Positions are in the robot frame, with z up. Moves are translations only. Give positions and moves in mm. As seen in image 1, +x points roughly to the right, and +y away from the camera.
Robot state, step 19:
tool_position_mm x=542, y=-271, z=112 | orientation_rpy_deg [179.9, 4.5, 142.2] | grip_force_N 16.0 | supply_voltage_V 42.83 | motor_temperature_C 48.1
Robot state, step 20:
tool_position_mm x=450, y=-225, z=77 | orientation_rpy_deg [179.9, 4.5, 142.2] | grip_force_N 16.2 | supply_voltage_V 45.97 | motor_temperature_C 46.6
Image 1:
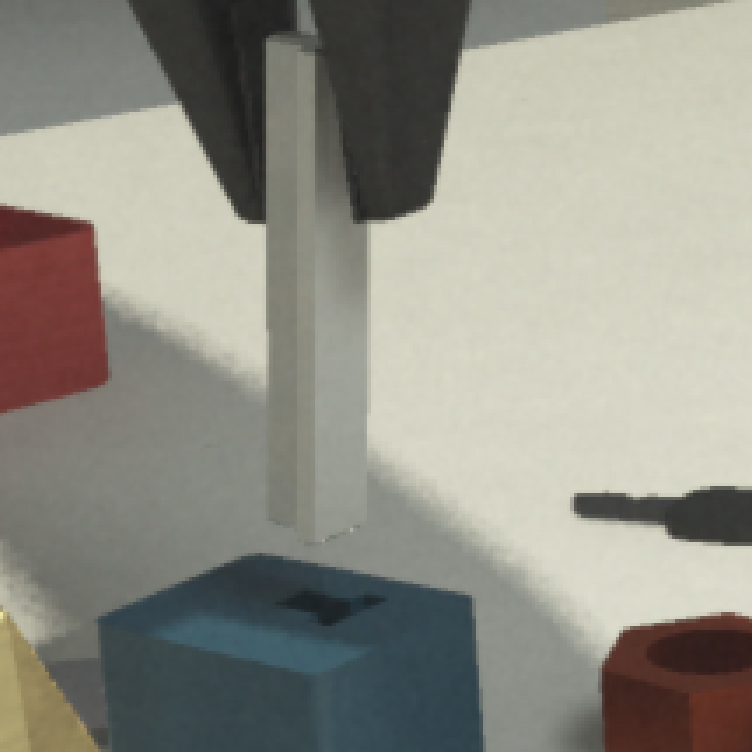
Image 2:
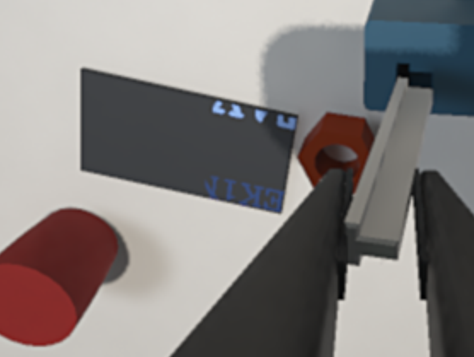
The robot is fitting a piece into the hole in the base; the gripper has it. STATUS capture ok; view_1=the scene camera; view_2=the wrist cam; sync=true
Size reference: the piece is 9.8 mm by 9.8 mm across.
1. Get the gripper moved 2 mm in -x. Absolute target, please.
x=448, y=-225, z=77

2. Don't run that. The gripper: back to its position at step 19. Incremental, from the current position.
x=92, y=-46, z=35

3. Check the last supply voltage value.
45.97 V
